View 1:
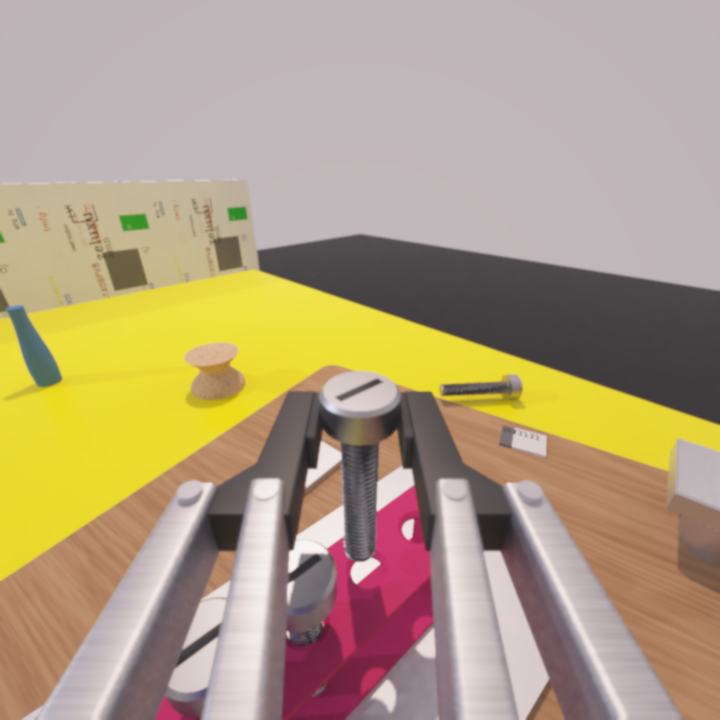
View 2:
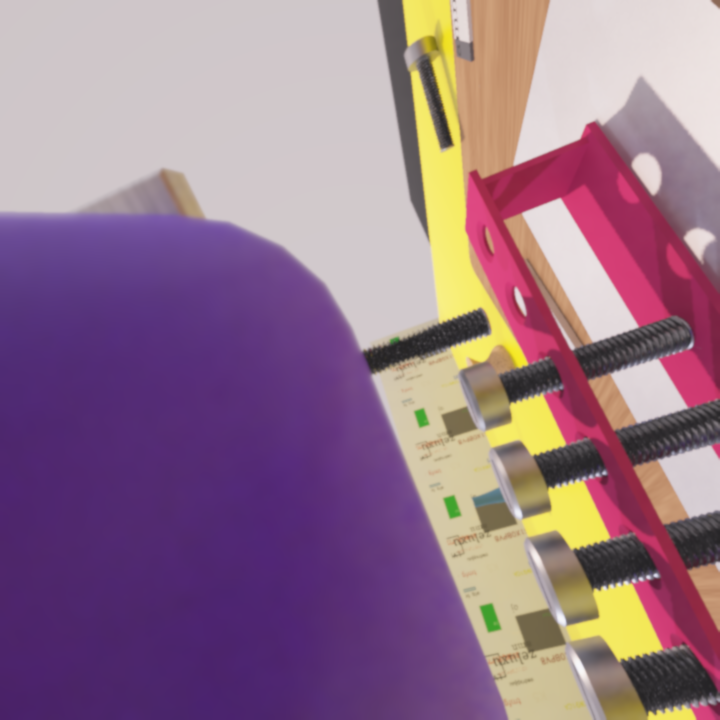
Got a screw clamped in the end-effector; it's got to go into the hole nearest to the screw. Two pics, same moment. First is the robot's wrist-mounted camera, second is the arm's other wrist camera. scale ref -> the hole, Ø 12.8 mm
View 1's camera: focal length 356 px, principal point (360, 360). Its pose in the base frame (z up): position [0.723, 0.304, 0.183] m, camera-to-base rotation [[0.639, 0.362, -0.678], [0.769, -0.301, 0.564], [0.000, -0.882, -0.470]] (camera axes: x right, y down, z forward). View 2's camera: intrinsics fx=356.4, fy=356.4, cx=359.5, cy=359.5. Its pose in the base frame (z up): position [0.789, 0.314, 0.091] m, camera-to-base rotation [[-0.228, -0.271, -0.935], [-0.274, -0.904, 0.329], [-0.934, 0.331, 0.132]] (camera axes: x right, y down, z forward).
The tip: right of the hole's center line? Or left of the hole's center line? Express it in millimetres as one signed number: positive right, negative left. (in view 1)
-3

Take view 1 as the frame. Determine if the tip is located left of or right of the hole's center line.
left

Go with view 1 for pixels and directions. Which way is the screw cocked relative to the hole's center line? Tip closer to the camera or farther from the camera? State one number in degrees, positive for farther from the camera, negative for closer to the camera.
0

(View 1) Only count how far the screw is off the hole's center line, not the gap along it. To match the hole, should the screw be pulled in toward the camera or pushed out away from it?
Pulled in

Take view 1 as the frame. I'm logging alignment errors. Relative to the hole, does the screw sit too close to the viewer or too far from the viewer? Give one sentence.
It sits too far from the viewer.
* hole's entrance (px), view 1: (367, 569)
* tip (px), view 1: (359, 548)
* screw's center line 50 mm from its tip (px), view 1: (359, 443)
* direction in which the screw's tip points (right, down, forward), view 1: [0.00, 0.88, 0.47]
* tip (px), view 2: (486, 321)
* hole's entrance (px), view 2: (515, 303)
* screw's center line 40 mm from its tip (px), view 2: (384, 356)
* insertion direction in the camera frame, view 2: [0.93, -0.33, -0.13]
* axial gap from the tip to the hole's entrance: 11 mm
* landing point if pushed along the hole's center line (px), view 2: (515, 310)
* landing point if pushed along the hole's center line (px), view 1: (359, 566)
